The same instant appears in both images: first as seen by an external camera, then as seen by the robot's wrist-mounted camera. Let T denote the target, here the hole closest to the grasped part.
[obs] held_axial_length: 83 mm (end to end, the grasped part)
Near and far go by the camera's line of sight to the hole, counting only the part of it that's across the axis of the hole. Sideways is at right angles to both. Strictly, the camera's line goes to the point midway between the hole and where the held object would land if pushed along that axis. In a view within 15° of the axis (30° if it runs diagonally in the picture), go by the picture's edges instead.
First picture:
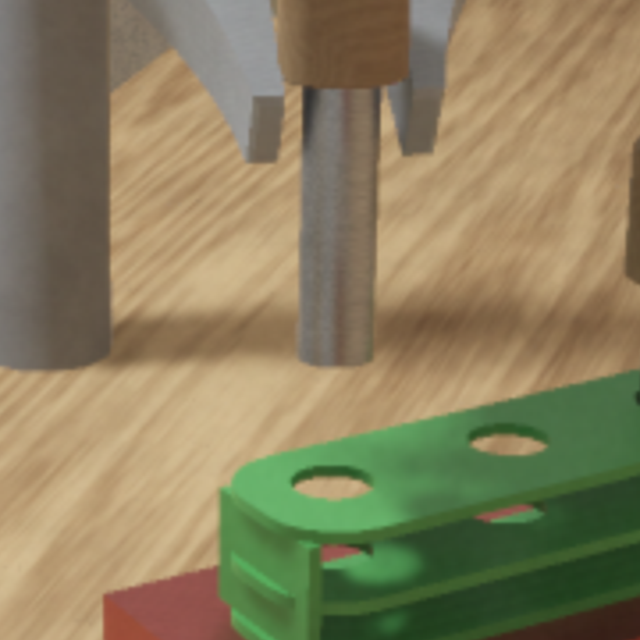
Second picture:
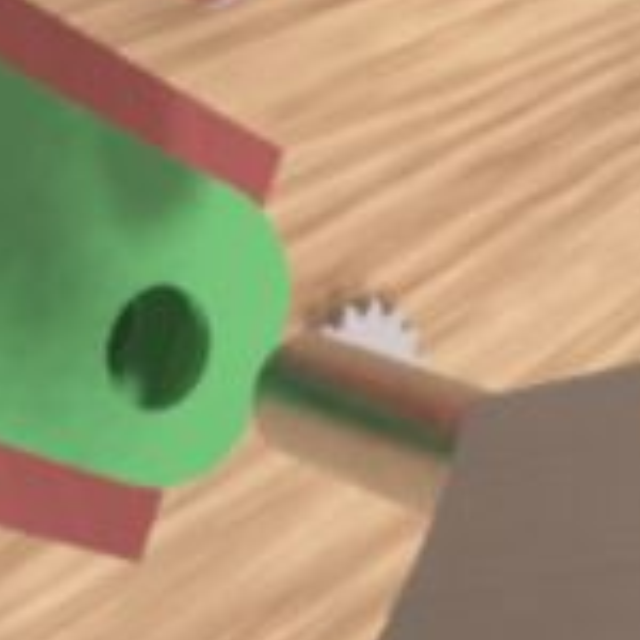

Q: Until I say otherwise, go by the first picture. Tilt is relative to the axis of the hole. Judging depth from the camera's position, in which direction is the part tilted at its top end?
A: Away from the camera's position

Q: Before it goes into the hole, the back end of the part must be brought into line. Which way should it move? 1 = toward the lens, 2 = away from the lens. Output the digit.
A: 1
